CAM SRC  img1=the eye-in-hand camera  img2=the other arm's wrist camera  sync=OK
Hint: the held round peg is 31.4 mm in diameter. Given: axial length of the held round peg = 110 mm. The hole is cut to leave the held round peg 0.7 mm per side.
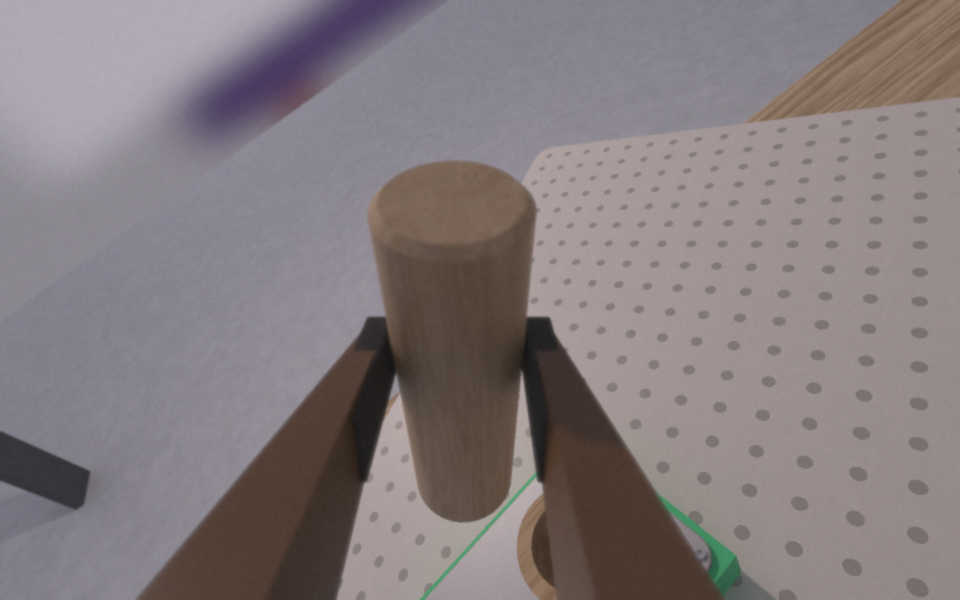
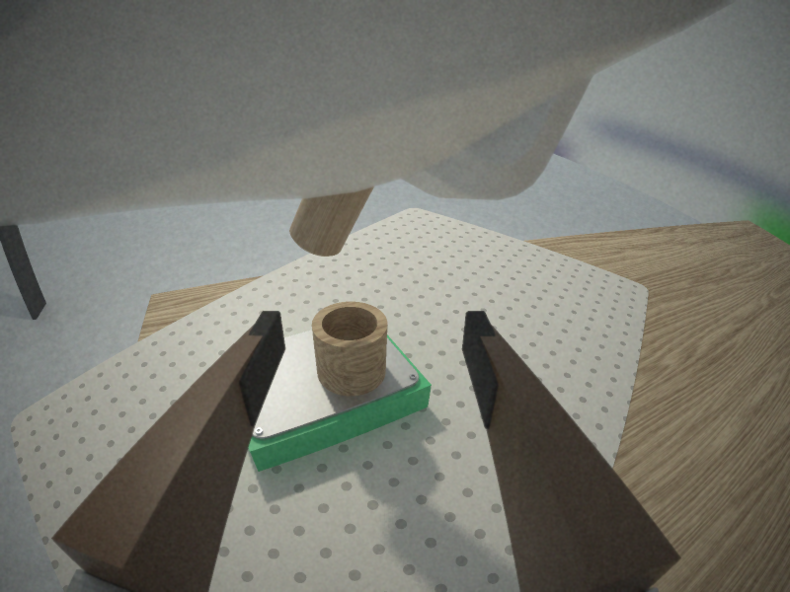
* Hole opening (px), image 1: (573, 542)
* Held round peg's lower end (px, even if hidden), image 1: (464, 477)
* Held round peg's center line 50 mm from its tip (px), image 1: (460, 389)
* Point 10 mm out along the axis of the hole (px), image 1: (564, 533)
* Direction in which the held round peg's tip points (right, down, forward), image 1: [0.00, 0.72, 0.70]
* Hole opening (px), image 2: (349, 322)
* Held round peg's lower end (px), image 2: (314, 241)
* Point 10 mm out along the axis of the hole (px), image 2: (349, 308)
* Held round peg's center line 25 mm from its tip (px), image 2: (332, 203)
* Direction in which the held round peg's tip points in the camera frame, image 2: [-0.46, 0.72, 0.52]
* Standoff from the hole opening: 46 mm
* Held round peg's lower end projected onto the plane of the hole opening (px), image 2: (319, 308)
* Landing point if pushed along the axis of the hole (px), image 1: (516, 524)
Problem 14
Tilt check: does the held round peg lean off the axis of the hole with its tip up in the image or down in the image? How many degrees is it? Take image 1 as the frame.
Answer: Down, 1°
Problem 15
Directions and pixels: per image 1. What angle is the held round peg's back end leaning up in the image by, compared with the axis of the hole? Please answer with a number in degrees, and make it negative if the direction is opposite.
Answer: 1
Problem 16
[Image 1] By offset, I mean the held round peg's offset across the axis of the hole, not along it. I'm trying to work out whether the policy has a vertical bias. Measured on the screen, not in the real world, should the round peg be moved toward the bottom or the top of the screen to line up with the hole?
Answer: Bottom
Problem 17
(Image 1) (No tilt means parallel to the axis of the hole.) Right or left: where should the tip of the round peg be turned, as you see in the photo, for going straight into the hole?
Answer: right
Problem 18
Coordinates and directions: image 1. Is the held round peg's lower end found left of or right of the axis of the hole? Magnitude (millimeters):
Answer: Left, 22 mm
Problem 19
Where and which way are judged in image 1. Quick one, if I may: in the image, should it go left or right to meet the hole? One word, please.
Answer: right
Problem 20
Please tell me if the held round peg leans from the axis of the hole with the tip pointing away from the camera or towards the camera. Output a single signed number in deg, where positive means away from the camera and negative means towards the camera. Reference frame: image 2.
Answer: 7
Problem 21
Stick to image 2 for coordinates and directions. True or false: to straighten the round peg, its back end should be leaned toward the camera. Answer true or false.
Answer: false
